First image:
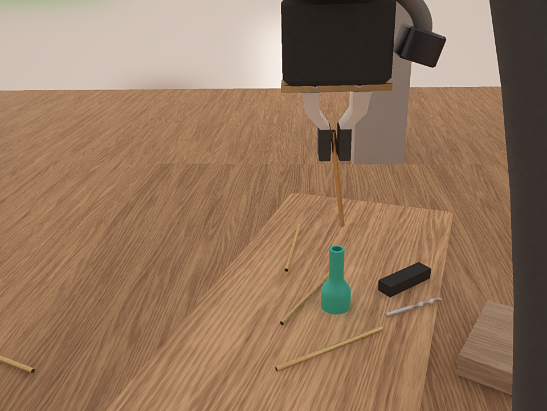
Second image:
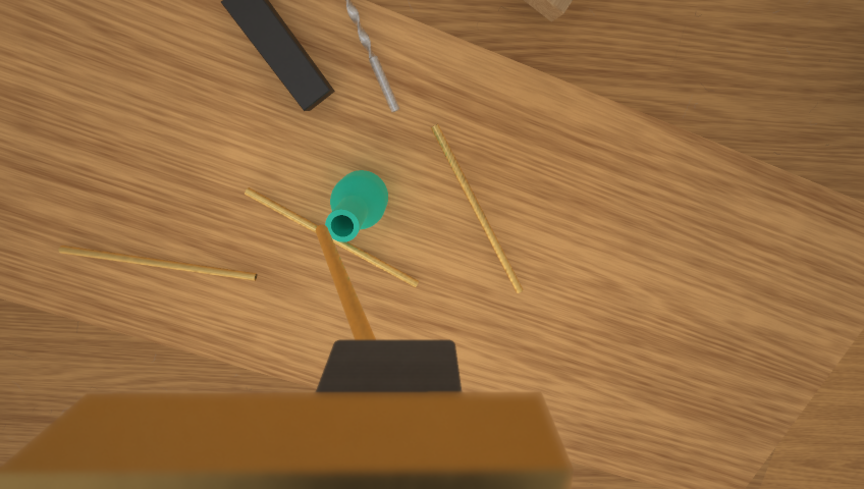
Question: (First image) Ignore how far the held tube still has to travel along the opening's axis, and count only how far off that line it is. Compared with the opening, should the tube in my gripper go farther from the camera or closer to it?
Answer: It should go closer to the camera.

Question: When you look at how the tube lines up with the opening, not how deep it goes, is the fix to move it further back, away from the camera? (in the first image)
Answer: No

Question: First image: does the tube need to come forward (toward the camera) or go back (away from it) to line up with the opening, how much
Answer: forward, 3.7 mm

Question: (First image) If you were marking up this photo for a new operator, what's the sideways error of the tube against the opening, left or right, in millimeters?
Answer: Right, 4.4 mm

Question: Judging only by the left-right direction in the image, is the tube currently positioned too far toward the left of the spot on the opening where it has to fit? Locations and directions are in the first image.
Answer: No

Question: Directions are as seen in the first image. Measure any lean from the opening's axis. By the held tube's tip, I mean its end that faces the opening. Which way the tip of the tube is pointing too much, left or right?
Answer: It points too much to the right.

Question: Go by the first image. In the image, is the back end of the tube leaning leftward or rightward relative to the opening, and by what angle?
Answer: Leftward, 5°

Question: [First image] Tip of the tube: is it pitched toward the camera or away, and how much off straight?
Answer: Away, 21°
